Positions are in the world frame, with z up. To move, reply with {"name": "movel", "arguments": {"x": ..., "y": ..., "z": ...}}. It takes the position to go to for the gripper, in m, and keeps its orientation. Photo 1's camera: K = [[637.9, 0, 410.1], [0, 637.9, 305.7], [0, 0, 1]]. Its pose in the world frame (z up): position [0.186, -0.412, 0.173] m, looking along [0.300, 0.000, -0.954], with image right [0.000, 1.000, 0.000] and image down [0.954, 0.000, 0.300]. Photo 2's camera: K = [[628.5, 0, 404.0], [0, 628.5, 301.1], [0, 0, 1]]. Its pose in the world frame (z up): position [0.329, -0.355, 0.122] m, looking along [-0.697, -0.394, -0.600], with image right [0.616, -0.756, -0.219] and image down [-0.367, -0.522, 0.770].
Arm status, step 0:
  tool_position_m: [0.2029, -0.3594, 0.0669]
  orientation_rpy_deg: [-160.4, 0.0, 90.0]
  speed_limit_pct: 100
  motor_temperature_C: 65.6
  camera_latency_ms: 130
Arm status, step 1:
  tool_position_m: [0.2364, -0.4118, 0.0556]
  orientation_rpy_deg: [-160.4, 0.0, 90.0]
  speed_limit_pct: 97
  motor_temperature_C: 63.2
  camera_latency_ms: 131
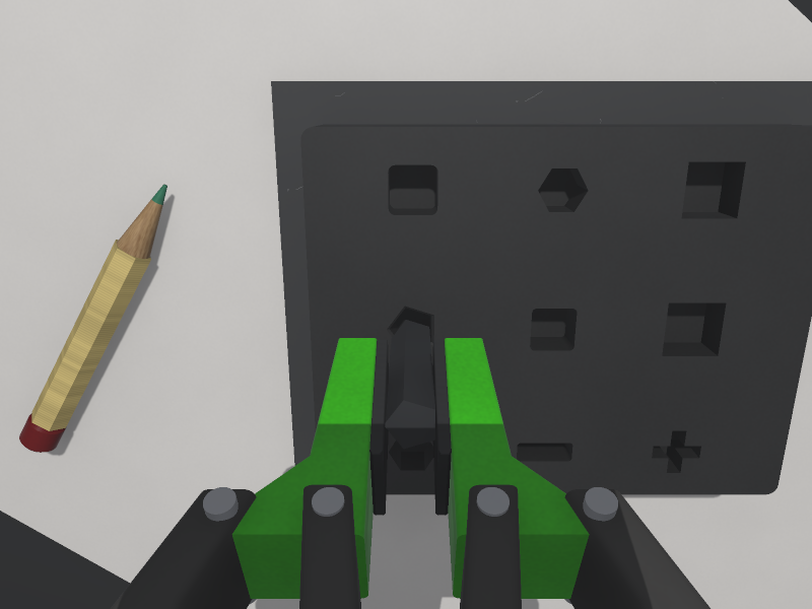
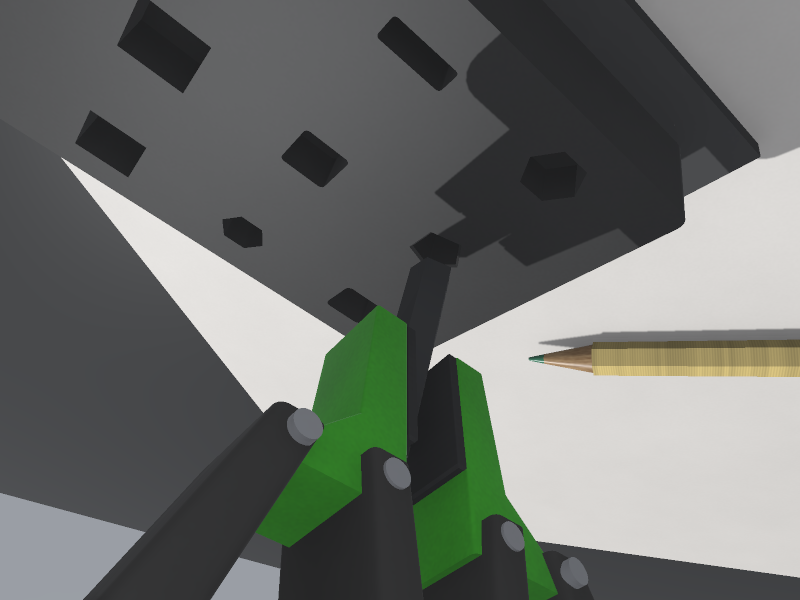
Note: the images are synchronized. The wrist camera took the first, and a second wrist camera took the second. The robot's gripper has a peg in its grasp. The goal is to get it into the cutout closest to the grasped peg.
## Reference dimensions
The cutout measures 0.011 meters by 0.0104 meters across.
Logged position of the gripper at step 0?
[0.2029, -0.3594, 0.0669]

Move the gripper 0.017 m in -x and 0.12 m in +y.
{"name": "movel", "arguments": {"x": 0.2194, "y": -0.2918, "z": 0.0556}}

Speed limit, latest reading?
97%
